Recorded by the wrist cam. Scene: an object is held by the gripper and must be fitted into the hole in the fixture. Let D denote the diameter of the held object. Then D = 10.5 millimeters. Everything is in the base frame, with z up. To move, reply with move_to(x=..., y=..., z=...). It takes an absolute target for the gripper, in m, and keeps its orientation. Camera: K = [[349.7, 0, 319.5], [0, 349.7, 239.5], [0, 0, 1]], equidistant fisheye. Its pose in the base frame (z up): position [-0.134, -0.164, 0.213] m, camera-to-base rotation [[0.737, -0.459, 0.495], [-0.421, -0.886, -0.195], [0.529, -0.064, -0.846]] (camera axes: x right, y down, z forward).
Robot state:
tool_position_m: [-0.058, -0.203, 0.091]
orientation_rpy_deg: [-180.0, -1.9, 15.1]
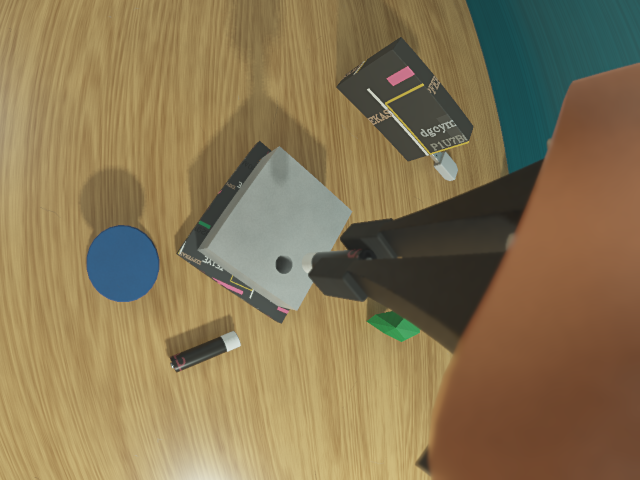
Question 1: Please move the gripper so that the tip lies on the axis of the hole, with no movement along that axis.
move_to(x=-0.058, y=-0.204, z=0.091)

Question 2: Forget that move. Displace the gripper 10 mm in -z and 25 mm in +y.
move_to(x=-0.058, y=-0.178, z=0.081)

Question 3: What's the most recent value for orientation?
[-180.0, -1.9, 15.1]
